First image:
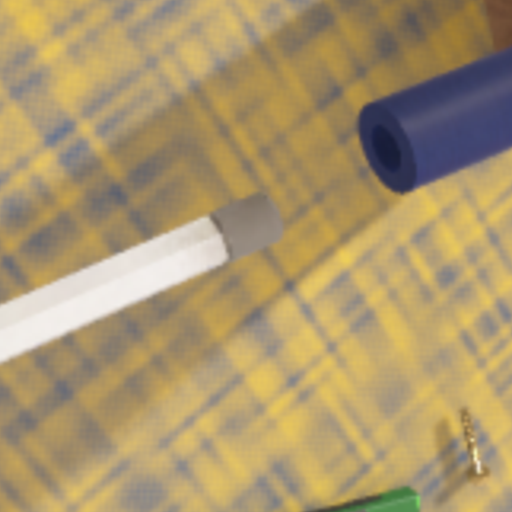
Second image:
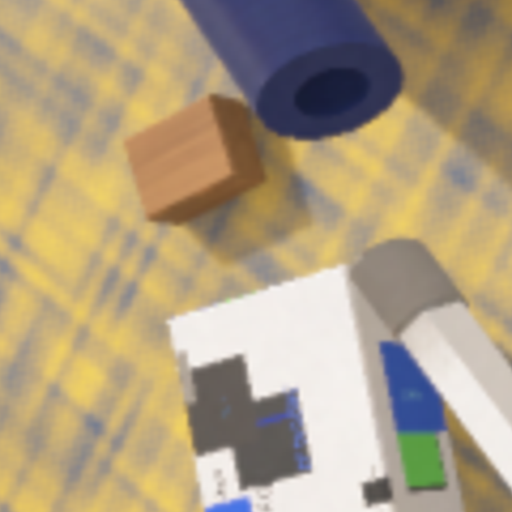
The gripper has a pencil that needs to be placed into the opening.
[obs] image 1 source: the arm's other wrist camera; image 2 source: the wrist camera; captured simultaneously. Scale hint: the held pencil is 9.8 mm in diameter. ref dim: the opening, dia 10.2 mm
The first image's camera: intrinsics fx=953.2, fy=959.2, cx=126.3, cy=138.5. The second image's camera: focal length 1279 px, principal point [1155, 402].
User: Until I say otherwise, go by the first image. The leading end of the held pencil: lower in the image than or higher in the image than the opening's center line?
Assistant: lower
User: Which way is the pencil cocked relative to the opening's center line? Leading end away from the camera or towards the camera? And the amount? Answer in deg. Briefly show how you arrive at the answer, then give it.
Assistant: If it were straight, the pencil would be seen about 70° from end-on
It's seen about 71° from end-on
Its rear end leans 71 - 70 = 1° away from the camera, so its leading end points towards the camera
Answer: towards, 1 degree
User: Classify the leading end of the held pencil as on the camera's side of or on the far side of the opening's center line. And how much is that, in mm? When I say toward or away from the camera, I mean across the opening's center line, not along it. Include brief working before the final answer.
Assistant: The first image: leading end at [272, 214], opening at [385, 148]
The second image: leading end at [384, 257], opening at [332, 92]
Let g be the gap along the axis, d the offset away from the first image's camera, and s the offset downward in the first image
s ≈ 3.3 mm
In the first image it looks 23.4 mm out along the axis: 0.88 g + 0.47 d = 23.4
In the second image it looks -6.3 mm across the axis (right is positive): 0.79 d + 0.61 s = -6.3
Solving: g = 32.2 mm, d = -10.5 mm
Answer: camera's side, 10.5 mm
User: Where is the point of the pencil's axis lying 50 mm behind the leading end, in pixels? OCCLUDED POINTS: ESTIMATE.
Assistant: [21, 325]
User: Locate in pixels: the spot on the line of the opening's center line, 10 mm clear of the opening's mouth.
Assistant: [344, 165]
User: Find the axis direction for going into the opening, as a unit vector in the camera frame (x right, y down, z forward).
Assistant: [0.91, -0.34, 0.24]
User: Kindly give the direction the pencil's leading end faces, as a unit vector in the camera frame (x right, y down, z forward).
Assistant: [0.91, -0.37, 0.21]
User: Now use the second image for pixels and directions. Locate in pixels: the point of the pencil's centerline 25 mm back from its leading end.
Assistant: [493, 401]
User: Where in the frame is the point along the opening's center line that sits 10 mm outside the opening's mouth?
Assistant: [369, 145]
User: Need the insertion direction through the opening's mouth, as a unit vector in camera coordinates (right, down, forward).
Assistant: [-0.61, -0.78, 0.14]
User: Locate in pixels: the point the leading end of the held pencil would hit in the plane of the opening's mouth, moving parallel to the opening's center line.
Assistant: [261, 76]
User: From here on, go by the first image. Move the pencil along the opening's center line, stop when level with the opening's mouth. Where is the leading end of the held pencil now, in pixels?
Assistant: [416, 154]
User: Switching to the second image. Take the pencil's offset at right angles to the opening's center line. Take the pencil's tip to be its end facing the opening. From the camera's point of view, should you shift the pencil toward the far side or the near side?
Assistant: The far side
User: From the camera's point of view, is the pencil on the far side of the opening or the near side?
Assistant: The near side
